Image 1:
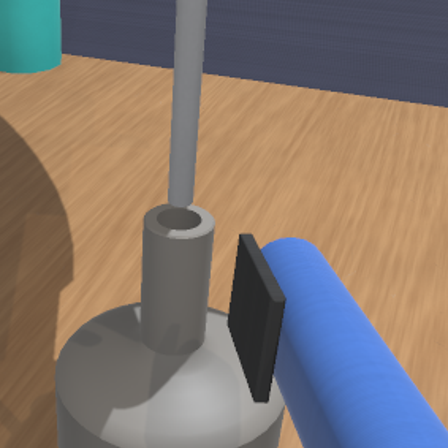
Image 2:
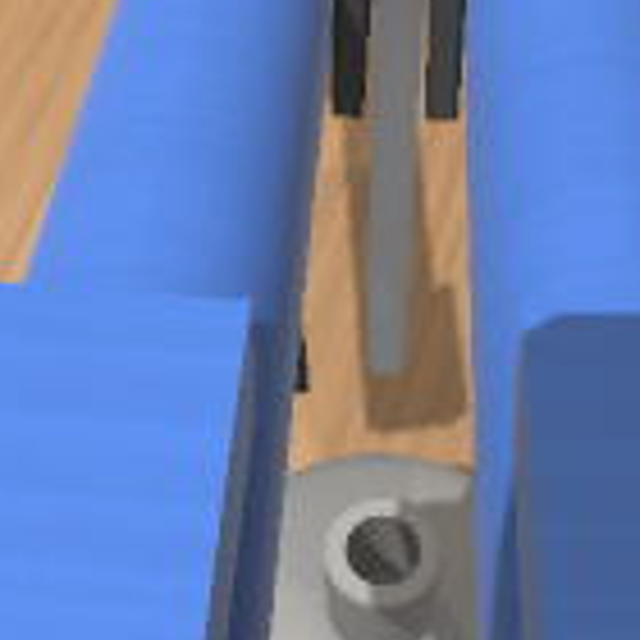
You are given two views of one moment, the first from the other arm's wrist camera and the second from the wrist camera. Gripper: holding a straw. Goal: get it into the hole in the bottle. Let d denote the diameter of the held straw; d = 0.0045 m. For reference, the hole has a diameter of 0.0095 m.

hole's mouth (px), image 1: [179, 218]
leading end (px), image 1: [180, 200]
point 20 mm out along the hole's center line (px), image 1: [184, 130]
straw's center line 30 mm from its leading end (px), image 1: [190, 34]
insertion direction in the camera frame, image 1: [0.00, 0.85, 0.53]
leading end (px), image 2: [385, 359]
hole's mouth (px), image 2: [383, 550]
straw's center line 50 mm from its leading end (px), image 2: [394, 132]
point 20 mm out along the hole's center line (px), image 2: [385, 504]
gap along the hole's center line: 15 mm
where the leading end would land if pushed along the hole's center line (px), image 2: [384, 402]
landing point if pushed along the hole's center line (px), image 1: [176, 271]
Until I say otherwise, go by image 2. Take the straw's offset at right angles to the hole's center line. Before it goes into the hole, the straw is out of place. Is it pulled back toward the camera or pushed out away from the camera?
Pushed out
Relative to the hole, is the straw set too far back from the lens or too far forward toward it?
Too far back from the lens, 20 mm.
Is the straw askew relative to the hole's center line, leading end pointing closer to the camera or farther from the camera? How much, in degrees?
closer, 4°
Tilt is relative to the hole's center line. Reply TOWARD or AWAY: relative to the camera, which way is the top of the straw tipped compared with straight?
AWAY
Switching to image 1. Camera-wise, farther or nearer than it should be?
Nearer
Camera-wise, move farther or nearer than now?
Farther
